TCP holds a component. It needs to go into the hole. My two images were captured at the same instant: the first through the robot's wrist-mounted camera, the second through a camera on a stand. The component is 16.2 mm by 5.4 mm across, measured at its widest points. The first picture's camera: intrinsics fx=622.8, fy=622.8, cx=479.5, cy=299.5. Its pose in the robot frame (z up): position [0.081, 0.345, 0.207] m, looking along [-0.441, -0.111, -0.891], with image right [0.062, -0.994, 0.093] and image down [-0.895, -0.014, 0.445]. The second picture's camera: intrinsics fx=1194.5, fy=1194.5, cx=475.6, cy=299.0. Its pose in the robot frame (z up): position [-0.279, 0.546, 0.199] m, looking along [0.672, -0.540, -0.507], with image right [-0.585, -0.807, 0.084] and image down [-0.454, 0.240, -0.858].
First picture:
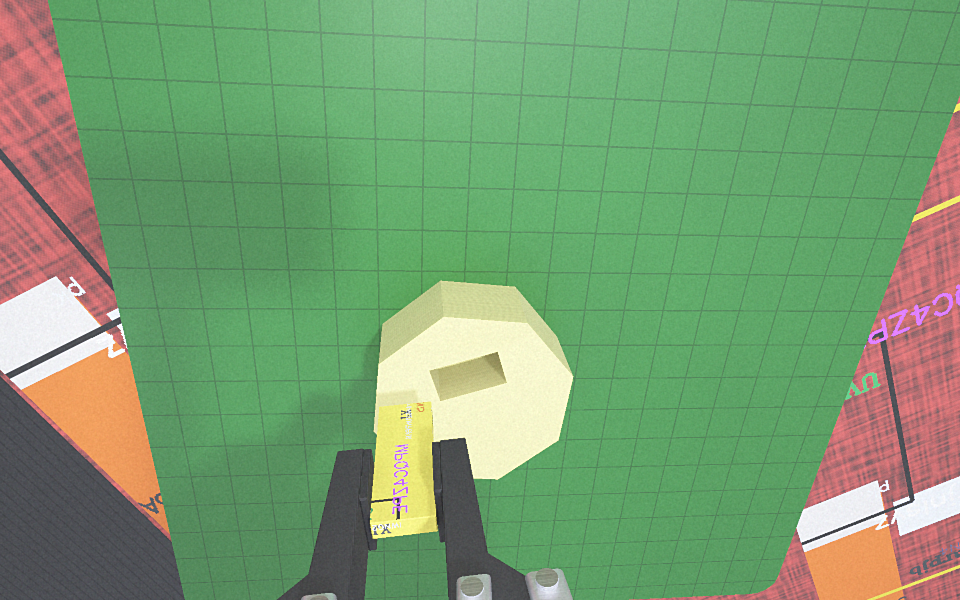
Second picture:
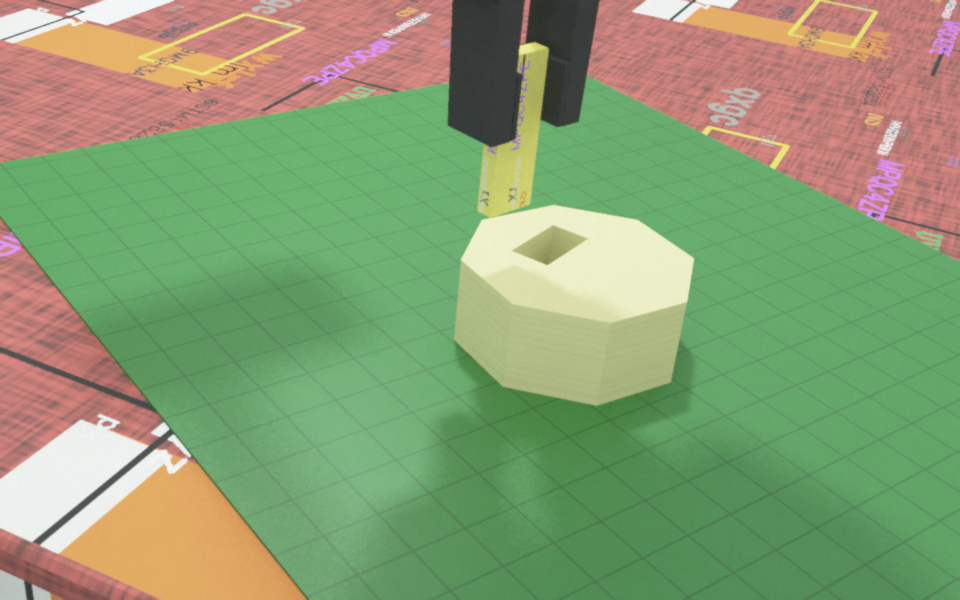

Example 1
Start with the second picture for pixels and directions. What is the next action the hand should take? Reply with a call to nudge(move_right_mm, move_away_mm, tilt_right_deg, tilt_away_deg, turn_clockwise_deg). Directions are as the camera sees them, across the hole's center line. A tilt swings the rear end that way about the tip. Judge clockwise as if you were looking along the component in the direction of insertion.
nudge(15.2, 14.5, 0, 0, -12)
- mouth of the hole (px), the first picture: (468, 376)
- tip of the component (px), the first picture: (406, 410)
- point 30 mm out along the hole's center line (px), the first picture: (476, 432)
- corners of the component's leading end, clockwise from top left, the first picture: (379, 406), (431, 400), (432, 414), (381, 420)
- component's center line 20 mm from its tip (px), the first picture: (405, 452)
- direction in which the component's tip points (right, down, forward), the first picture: [-0.09, -0.45, 0.89]
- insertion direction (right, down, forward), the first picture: [-0.09, -0.45, 0.89]
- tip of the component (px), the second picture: (503, 208)
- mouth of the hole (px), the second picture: (550, 244)
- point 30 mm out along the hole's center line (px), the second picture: (562, 155)
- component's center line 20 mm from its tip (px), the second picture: (510, 144)
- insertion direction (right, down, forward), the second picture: [-0.08, 0.86, 0.51]
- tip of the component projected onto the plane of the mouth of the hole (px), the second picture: (498, 261)
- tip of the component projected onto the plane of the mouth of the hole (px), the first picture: (406, 379)
